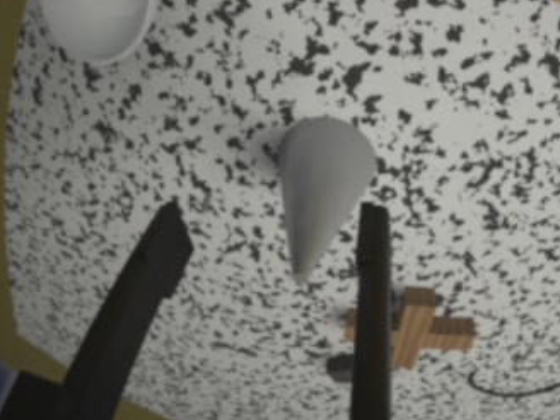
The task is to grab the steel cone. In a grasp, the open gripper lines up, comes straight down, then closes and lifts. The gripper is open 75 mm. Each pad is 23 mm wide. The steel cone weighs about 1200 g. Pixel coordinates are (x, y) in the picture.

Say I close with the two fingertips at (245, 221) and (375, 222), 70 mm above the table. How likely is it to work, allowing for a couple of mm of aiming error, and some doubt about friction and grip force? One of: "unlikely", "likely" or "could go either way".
could go either way
